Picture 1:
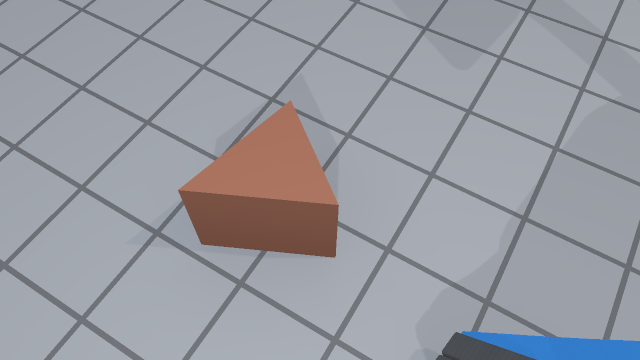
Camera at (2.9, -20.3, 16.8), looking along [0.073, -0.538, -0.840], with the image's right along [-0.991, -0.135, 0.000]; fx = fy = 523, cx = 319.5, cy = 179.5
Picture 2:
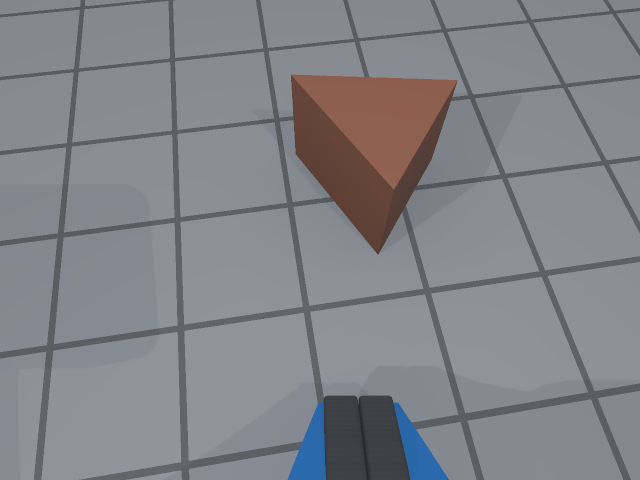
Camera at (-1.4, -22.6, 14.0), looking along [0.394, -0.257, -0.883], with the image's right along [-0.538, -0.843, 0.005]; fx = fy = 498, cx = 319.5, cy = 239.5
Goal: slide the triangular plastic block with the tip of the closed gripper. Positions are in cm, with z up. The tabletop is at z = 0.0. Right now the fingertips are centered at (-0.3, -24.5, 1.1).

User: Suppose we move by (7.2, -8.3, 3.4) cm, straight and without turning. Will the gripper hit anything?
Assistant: Yes
